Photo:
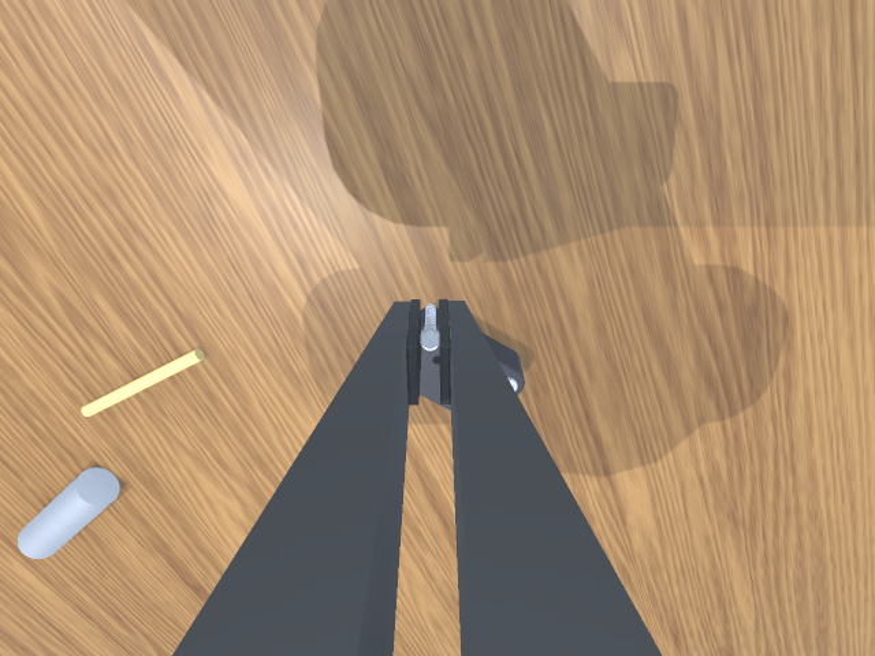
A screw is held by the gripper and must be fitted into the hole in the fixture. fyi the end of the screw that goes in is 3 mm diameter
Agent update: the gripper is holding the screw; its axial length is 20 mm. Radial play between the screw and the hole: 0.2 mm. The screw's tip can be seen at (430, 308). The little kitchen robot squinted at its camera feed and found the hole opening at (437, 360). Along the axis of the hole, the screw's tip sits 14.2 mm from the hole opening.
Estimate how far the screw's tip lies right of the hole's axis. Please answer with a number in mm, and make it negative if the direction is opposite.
-3.0

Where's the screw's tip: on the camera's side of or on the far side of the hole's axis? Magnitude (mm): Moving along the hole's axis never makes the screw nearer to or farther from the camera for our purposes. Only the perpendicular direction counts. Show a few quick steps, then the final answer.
Tip at (430, 308), hole at (437, 360)
Gap along the axis ≈ 14.2 mm
Pushed straight in, it lands at (432, 288)
Its miss has a component of 71.5 px towards the camera
Scale that way ≈ 2.79 px/mm
Offset = 71.5 / 2.79 = 25.6 mm
=> Camera's side, 25.6 mm

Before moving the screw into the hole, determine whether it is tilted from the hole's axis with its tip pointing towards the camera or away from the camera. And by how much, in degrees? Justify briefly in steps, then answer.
If it were straight, the screw would be seen about 26° from end-on
It's seen about 23° from end-on
Its tail end leans 26 - 23 = 3° towards the camera, so its tip points away from the camera
=> Away, 3 degrees

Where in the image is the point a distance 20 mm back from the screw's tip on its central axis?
(430, 339)

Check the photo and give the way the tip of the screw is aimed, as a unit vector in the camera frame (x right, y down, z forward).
[0.00, -0.42, 0.91]

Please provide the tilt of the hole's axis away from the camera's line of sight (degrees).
32 degrees
